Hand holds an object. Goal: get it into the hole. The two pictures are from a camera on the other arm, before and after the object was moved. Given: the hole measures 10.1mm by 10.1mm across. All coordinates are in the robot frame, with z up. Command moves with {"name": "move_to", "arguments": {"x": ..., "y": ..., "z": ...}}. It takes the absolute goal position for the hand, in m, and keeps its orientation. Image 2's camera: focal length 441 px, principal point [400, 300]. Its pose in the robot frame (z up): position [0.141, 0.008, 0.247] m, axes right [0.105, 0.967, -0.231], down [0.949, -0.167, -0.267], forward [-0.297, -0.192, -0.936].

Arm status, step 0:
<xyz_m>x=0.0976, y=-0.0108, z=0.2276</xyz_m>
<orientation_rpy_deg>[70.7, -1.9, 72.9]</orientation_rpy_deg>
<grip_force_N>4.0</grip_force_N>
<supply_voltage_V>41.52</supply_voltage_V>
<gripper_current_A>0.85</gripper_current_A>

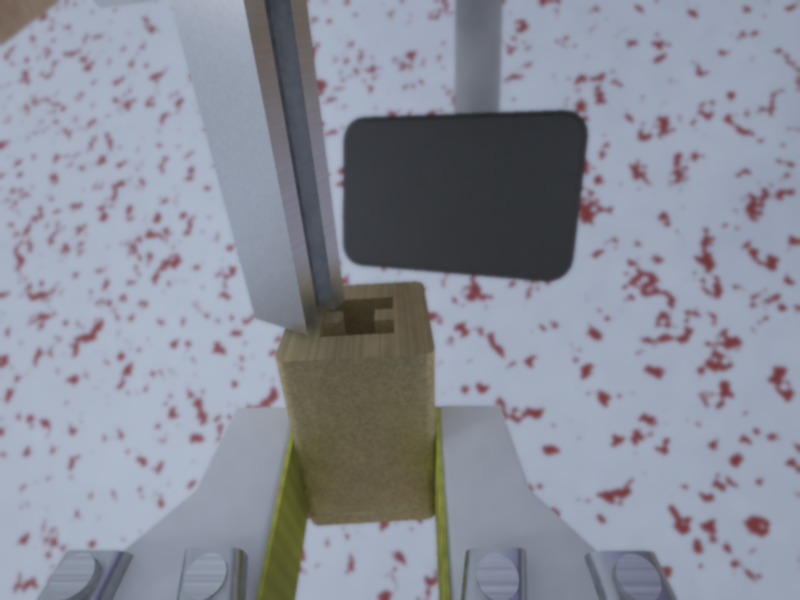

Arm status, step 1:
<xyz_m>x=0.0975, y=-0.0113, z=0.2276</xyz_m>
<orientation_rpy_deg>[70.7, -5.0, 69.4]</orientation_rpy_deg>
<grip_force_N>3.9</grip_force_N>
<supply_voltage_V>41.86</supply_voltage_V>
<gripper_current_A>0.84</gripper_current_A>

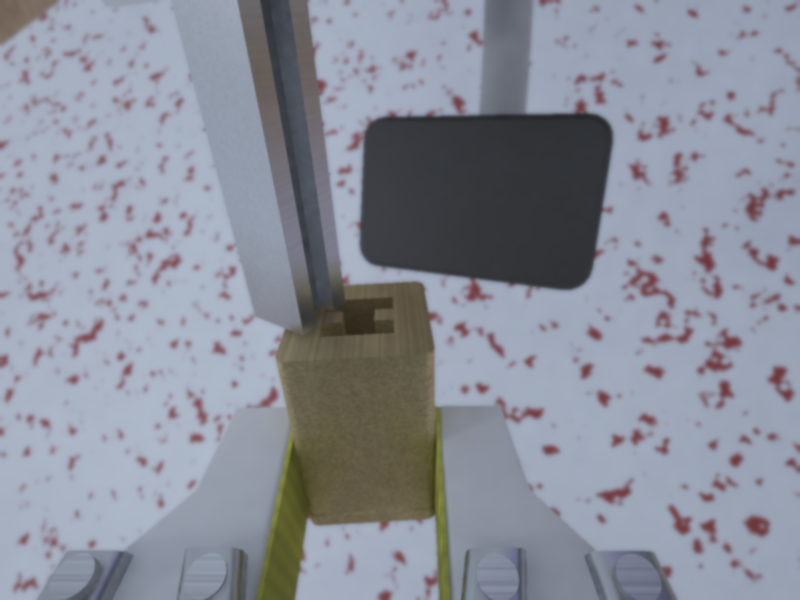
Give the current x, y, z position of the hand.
x=0.0975, y=-0.0113, z=0.2276
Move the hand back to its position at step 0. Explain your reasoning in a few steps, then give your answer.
Now at x=0.0975, y=-0.0113, z=0.2276
Move by x=0.0001, y=0.0005, z=0.0000
x: 0.0975 + 0.0001 = 0.0976
y: -0.0113 + 0.0005 = -0.0108
z: 0.2276 + 0.0000 = 0.2276
=> {"name": "move_to", "arguments": {"x": 0.0976, "y": -0.0108, "z": 0.2276}}
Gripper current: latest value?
0.84 A
